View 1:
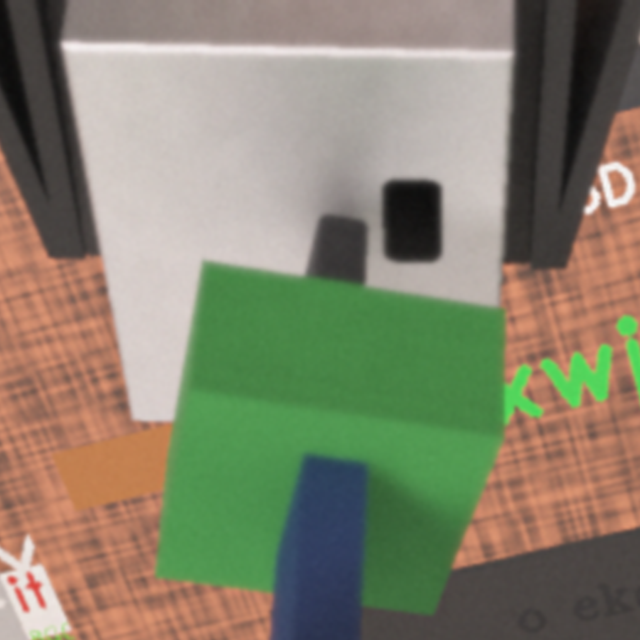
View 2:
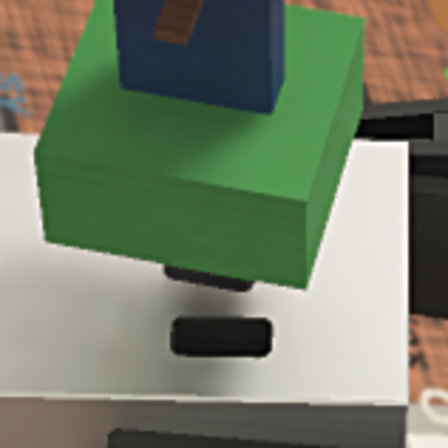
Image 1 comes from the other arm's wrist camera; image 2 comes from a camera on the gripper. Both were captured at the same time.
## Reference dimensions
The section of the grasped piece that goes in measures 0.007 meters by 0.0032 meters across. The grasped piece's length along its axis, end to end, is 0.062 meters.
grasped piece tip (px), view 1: (335, 252)
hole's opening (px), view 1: (412, 221)
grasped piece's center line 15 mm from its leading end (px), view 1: (324, 441)
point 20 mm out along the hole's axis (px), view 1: (403, 477)
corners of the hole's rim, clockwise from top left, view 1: (383, 179), (441, 181), (440, 262), (385, 261)
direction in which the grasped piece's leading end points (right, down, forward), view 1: [0.02, -0.87, 0.49]
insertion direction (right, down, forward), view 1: [0.03, -0.87, 0.49]
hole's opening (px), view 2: (221, 336)
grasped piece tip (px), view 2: (211, 270)
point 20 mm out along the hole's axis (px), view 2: (213, 154)
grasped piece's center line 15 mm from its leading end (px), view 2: (205, 134)
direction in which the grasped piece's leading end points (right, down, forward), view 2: [-0.01, 0.60, 0.80]
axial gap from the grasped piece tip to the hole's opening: 1.8 mm
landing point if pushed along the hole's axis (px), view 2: (212, 286)
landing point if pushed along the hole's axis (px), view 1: (336, 230)

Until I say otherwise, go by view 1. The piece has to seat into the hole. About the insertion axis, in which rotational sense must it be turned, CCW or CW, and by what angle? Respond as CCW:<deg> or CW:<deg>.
CCW:12

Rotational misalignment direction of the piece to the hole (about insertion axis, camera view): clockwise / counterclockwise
clockwise

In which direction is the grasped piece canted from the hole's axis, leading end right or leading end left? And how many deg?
0 deg

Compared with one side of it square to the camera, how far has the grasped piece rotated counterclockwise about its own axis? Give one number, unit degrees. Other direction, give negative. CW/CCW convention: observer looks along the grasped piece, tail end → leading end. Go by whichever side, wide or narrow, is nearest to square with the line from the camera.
-8

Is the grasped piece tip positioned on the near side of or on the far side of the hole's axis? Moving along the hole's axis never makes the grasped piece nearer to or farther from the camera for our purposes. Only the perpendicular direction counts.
far side

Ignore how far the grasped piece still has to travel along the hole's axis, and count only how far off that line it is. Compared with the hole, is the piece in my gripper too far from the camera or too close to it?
It's too far from the camera.
